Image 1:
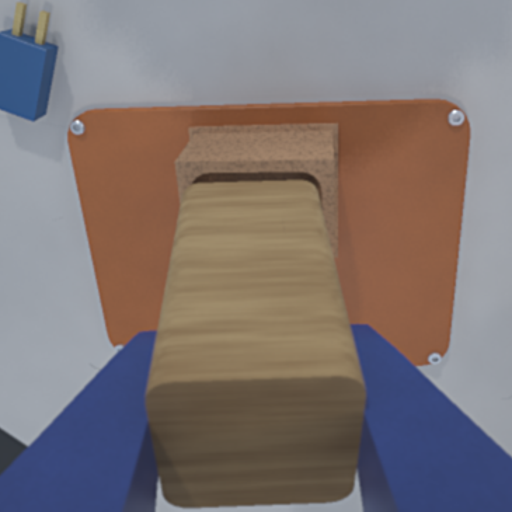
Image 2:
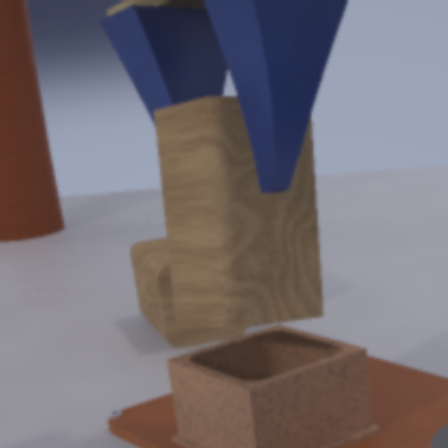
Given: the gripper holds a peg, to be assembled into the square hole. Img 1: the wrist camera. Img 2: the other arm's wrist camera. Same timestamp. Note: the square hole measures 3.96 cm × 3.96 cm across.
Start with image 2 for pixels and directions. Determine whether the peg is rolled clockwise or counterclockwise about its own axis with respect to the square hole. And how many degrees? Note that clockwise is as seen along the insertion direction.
Clockwise, 3 degrees
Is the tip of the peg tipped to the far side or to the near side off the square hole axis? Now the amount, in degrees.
Near side, 10 degrees
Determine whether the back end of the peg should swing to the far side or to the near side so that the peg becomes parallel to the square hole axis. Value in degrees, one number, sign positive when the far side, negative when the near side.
-10
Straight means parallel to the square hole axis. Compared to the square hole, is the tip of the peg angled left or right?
Left.
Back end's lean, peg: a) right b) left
a
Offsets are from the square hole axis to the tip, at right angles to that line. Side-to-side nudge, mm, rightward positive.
3.9 mm
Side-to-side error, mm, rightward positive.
-3.9 mm
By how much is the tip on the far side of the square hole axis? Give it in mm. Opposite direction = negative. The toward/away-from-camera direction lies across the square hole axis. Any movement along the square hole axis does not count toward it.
-2.8
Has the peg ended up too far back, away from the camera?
No
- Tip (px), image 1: (251, 237)
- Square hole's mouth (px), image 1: (257, 231)
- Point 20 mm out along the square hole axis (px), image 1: (249, 266)
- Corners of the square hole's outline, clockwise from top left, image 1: (188, 173), (321, 171), (322, 286), (201, 285)
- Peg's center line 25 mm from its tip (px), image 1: (253, 299)
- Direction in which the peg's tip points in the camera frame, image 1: [-0.03, -0.50, 0.86]
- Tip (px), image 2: (249, 320)
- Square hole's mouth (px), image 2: (265, 354)
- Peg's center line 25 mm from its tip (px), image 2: (242, 238)
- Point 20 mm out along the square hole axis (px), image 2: (258, 293)
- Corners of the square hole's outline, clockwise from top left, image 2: (181, 358), (276, 328), (350, 349), (251, 383)
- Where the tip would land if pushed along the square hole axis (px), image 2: (253, 358)
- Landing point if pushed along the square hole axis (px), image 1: (256, 217)
